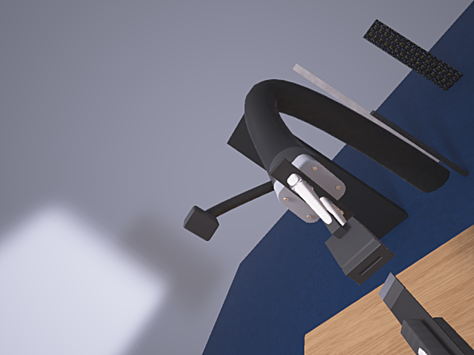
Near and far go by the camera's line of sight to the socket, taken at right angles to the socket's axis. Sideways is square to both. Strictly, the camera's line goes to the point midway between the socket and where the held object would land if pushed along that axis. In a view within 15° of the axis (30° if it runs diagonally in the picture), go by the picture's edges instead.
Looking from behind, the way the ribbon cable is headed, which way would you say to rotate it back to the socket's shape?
Clockwise.
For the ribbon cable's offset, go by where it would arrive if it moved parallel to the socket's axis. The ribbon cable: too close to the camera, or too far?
Too close
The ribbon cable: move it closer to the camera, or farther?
Farther
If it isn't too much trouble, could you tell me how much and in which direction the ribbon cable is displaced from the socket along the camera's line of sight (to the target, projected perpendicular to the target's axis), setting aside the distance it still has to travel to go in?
2.1 mm toward the camera
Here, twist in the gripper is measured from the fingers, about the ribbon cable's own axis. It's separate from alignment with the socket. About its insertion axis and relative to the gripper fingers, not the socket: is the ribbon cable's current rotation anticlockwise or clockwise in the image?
clockwise
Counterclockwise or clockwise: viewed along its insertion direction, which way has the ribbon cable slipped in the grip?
It has slipped clockwise in the grip.
